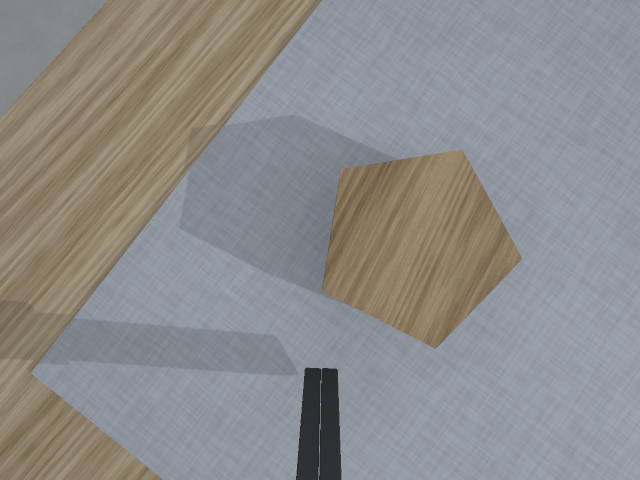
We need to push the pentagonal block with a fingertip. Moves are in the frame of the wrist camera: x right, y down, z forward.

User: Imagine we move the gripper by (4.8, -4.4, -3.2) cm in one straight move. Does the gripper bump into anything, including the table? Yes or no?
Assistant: Yes

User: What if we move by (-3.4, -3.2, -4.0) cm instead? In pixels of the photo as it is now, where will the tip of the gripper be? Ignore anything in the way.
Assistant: (187, 312)
